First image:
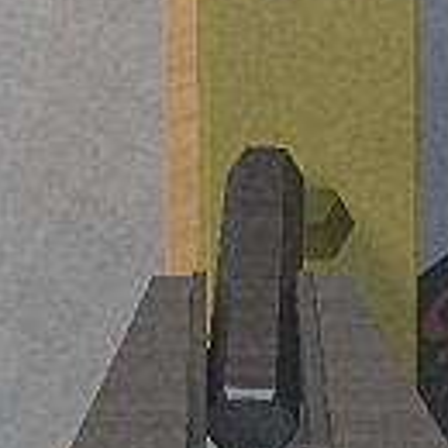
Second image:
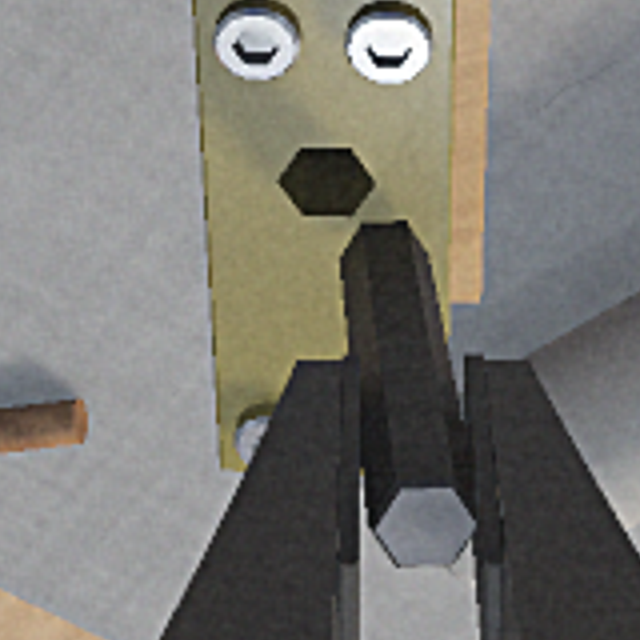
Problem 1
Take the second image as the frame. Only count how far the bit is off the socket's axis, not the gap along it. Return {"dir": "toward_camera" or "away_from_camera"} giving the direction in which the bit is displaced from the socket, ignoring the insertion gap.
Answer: {"dir": "away_from_camera"}
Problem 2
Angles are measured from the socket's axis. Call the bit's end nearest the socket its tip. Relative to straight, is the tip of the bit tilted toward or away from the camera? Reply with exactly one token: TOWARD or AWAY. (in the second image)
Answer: AWAY
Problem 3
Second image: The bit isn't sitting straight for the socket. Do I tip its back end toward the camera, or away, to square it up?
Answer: Away
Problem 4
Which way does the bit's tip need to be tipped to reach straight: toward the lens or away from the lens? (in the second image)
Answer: Toward the lens, by 13.0°.
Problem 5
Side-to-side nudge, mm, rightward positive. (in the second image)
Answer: -5 mm
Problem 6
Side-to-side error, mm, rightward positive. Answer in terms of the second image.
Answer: 5 mm
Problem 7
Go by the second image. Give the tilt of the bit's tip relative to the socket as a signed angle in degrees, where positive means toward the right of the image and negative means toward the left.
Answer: -5.9°
